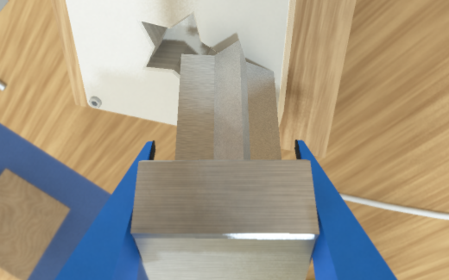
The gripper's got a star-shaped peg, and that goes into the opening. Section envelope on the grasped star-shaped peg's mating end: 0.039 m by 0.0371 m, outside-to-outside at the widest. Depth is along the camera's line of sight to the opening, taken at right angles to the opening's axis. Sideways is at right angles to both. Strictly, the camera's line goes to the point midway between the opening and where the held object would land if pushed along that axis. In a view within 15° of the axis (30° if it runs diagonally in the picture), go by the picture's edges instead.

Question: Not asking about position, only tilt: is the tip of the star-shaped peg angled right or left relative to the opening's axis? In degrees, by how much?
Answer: 19 degrees left

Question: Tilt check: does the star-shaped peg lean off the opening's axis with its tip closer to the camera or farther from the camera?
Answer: Closer

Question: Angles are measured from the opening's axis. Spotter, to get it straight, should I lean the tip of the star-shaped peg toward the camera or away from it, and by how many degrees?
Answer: Away from the camera, 5°

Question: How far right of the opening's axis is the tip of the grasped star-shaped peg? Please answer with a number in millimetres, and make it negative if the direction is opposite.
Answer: 20.4

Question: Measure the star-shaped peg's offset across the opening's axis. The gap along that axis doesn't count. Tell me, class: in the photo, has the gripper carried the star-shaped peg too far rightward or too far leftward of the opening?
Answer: It has carried it too far rightward.
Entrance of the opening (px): [179, 52]
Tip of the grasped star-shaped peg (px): [223, 72]
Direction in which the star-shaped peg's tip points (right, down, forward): [0.03, -0.78, 0.63]
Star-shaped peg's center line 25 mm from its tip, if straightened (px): [205, 112]
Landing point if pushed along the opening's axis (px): [227, 64]
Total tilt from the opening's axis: 19 degrees
